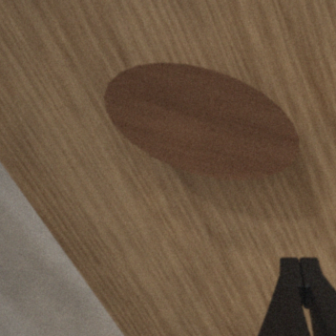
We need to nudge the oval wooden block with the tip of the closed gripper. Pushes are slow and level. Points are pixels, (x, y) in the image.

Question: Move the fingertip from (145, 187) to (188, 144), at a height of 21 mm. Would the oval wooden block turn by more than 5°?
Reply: No.
